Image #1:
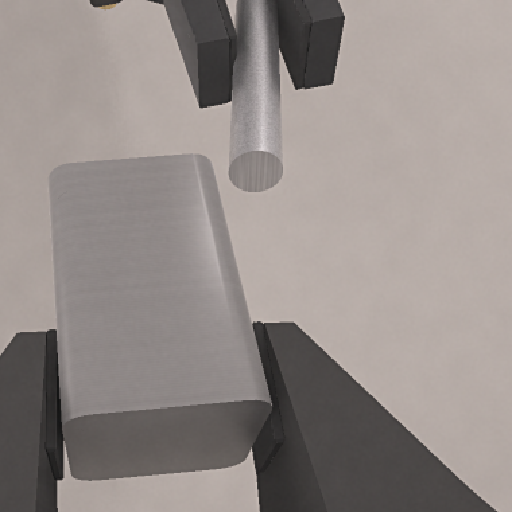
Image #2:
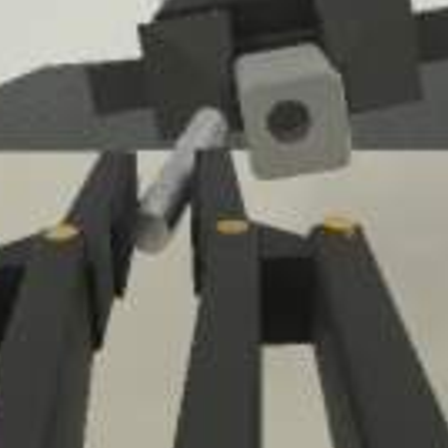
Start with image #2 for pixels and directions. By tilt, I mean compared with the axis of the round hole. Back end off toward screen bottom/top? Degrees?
Toward screen bottom, 8°
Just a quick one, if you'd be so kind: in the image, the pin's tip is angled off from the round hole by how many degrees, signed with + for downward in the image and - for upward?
-8°
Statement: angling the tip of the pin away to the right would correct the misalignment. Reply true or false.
false
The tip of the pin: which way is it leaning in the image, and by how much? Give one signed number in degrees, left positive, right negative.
-12°
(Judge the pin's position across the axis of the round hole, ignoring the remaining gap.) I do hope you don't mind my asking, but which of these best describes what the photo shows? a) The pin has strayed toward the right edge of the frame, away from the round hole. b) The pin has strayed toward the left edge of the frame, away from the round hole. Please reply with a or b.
b
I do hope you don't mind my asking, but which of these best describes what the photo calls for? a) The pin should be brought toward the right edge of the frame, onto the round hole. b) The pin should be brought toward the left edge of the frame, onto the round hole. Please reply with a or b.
a
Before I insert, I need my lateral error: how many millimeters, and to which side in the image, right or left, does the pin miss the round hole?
18.5 mm, left
